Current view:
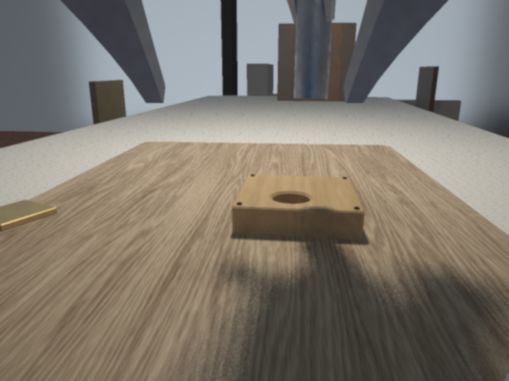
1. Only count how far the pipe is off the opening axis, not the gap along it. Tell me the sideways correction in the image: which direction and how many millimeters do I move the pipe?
Left, 12.2 mm
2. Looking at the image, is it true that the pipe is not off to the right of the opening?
No
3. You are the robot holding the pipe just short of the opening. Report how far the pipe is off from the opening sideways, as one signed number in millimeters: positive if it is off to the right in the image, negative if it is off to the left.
+12.2 mm
